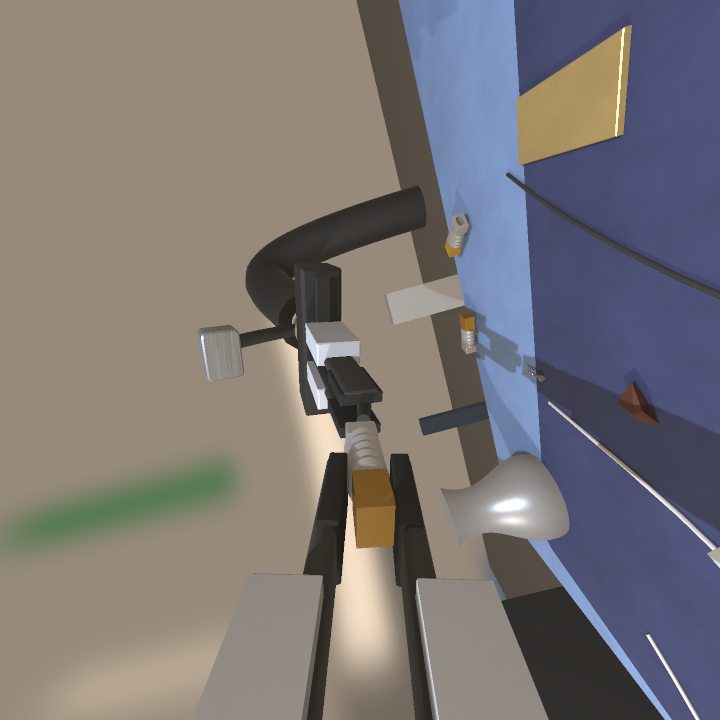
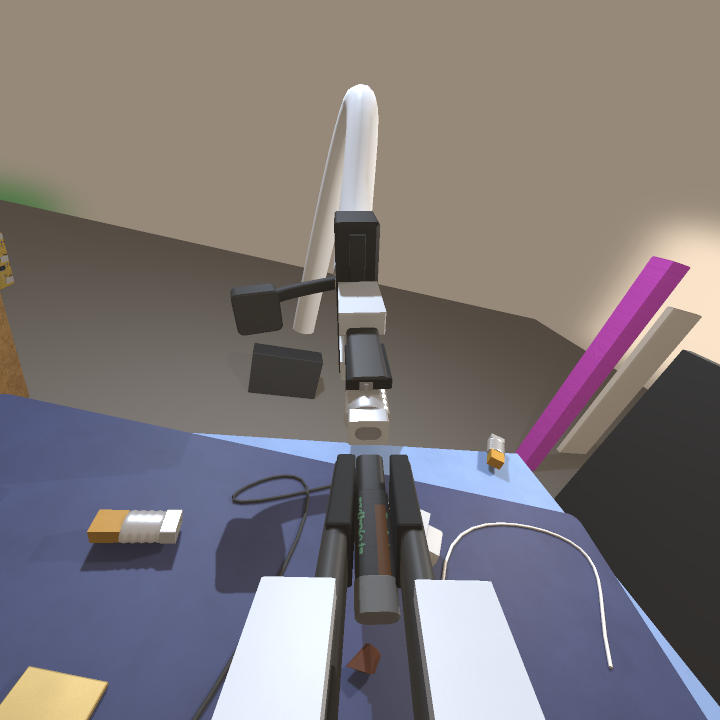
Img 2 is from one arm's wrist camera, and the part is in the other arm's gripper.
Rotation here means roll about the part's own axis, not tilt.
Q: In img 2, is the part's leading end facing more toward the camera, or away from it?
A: toward
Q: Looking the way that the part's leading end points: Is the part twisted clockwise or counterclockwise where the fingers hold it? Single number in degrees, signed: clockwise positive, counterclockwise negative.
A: 0
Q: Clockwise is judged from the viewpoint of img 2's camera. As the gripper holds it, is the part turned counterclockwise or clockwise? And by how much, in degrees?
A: 0°
